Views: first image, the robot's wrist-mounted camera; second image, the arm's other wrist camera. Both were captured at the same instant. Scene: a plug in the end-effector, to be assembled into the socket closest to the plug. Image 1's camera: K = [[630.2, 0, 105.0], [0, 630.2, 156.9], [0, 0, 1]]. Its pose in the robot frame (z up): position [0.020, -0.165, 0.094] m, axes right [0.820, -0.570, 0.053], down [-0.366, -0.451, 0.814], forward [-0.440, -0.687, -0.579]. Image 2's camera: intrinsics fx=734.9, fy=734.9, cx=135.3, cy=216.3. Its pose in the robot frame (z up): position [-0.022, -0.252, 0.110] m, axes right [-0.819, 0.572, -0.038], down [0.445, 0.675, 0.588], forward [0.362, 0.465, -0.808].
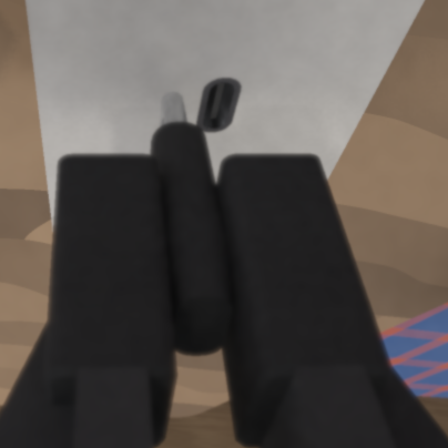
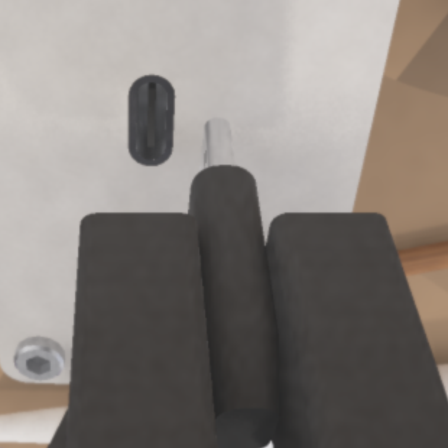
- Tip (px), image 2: (214, 146)
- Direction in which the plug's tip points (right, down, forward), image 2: [-0.01, -0.78, 0.63]
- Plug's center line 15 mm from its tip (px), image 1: (183, 208)
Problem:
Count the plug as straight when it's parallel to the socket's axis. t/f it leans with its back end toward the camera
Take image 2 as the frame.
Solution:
false
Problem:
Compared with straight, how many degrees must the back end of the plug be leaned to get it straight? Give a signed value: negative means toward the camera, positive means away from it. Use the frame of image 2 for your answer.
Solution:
-15°
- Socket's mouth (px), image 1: (218, 106)
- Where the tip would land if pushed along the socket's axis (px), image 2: (212, 133)
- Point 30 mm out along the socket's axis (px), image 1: (267, 347)
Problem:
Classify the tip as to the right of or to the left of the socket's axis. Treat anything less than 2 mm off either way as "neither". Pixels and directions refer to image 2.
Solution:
Right
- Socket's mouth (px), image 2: (151, 122)
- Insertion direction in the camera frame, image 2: [0.04, -0.59, 0.81]
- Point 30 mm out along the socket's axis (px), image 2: (141, 336)
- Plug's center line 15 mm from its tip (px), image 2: (227, 272)
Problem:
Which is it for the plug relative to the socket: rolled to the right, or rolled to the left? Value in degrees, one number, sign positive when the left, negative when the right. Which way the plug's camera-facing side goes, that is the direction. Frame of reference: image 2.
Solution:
0
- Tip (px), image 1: (170, 119)
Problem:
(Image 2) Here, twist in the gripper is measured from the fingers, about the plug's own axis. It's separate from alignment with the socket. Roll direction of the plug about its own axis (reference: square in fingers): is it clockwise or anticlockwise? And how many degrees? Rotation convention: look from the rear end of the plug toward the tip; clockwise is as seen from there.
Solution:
0 degrees
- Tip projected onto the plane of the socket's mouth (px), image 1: (167, 102)
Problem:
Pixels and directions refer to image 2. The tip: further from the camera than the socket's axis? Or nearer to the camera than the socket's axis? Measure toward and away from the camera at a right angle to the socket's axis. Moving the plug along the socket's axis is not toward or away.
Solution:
Further
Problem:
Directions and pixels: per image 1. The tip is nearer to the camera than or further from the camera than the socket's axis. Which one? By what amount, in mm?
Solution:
2.5 mm nearer
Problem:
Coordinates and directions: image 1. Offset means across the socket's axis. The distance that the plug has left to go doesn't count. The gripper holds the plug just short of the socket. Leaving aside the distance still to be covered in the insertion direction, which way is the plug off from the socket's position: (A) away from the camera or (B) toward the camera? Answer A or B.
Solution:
B
